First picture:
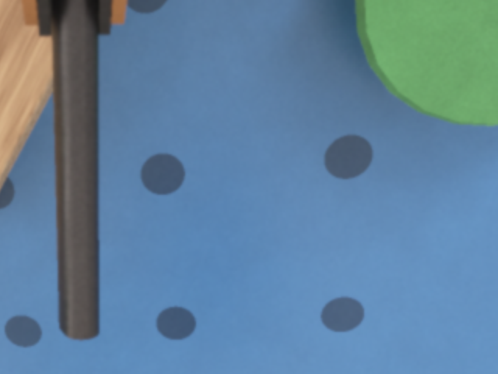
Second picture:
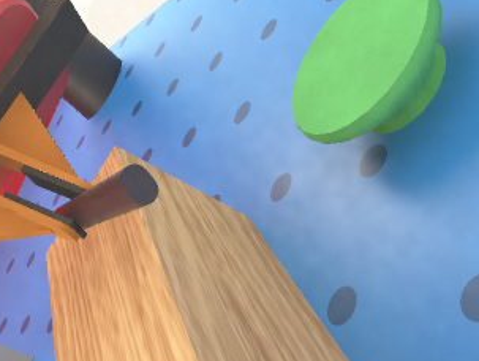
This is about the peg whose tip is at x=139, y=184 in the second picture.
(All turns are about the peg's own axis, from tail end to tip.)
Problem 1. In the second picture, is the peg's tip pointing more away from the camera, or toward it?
Toward
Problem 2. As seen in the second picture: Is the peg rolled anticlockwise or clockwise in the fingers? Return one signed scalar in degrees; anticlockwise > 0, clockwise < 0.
-19
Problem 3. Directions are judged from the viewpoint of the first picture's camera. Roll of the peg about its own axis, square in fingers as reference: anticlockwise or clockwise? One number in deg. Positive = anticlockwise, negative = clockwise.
19
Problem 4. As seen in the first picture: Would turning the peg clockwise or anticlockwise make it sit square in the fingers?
Clockwise
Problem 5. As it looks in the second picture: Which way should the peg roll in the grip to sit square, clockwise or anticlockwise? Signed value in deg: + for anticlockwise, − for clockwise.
19
